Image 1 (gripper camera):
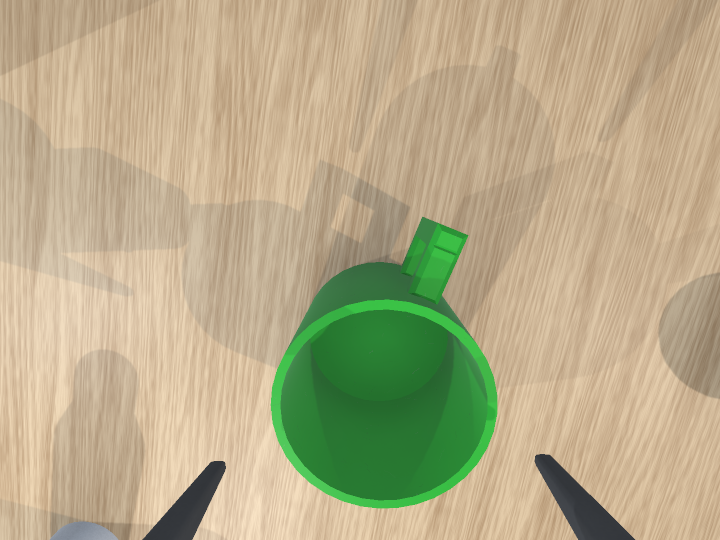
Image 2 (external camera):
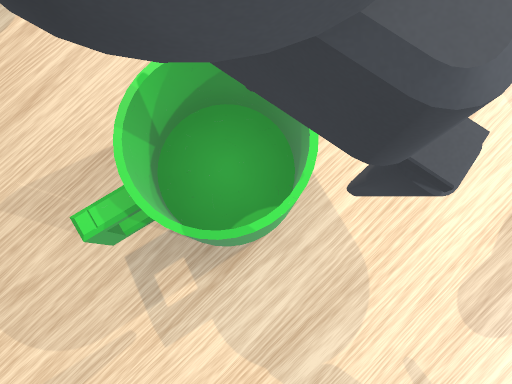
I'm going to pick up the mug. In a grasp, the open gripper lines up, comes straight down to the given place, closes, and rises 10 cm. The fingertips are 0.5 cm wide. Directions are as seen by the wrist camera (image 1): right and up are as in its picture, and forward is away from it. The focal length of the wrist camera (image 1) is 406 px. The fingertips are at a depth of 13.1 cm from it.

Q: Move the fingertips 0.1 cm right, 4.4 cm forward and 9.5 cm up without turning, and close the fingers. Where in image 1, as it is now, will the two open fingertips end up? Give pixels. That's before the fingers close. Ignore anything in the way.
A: [261, 198] and [493, 189]

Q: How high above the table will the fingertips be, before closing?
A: 3.4 cm

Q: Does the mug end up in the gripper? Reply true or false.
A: false

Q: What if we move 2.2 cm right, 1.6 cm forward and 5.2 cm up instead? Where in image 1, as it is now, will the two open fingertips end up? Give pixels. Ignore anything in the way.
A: [300, 304] and [576, 295]
